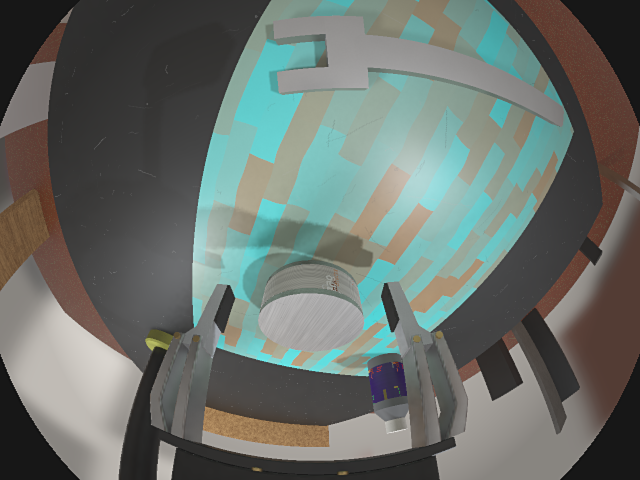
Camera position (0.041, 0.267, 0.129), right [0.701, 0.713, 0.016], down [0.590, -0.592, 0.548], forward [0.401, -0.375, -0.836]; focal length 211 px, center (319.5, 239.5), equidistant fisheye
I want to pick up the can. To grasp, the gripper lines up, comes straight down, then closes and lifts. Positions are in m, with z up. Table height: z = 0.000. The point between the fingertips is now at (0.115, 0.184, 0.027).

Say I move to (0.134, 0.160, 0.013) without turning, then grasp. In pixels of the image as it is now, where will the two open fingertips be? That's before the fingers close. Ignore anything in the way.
(243, 302) and (368, 301)

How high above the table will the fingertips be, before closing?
0.013 m

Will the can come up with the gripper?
Yes

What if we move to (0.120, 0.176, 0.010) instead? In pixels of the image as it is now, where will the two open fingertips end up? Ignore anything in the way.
(239, 283) and (372, 281)
